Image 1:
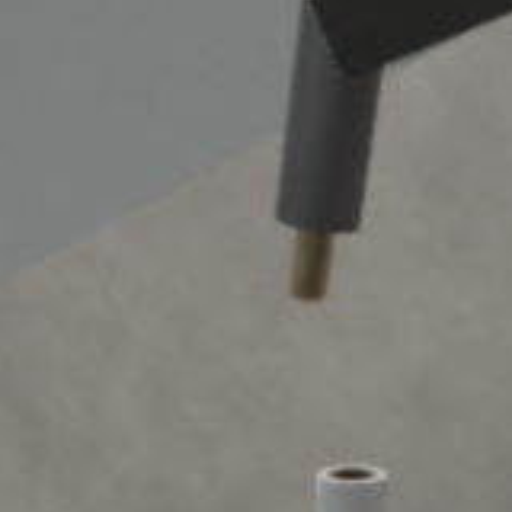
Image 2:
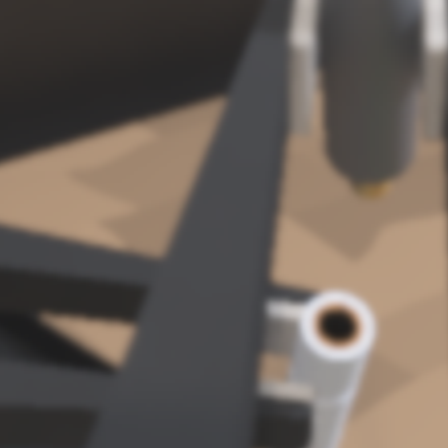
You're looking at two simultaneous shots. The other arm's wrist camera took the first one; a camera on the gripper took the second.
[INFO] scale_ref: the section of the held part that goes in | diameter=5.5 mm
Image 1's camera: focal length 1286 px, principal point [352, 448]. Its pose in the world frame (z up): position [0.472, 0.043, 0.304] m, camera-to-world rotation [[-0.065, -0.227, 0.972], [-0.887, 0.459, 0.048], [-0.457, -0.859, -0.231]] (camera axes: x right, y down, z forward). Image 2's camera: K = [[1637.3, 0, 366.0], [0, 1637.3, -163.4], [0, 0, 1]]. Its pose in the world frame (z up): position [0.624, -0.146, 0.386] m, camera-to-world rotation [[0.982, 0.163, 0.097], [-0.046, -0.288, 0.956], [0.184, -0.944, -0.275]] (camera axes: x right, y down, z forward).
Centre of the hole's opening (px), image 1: [352, 474]
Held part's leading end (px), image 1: [306, 298]
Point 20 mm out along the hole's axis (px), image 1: [352, 338]
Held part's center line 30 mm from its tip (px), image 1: [336, 81]
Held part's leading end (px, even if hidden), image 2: [370, 183]
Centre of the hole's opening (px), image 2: [337, 325]
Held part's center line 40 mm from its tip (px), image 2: [369, 19]
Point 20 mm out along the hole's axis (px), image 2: [360, 248]
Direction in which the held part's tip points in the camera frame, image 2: [0.00, 0.63, 0.78]
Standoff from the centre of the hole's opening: 25.8 mm
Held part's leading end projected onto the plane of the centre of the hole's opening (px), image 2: [341, 285]
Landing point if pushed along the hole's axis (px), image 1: [308, 474]
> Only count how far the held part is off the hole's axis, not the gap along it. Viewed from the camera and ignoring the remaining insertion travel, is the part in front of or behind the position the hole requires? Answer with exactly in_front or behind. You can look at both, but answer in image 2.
behind
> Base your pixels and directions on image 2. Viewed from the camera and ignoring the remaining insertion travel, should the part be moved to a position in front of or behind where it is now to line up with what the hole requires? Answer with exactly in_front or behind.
in_front
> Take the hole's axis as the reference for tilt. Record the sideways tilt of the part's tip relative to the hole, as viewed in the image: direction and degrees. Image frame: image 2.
Right, 7°
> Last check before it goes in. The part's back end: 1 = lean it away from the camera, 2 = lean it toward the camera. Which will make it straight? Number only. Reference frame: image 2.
1
